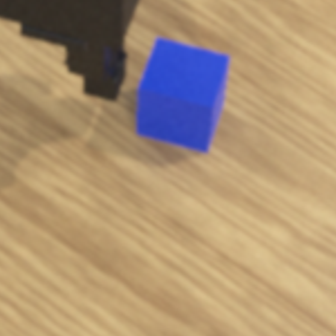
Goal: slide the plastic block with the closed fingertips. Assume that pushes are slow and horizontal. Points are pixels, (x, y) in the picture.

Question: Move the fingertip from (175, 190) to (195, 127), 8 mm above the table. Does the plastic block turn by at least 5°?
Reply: Yes
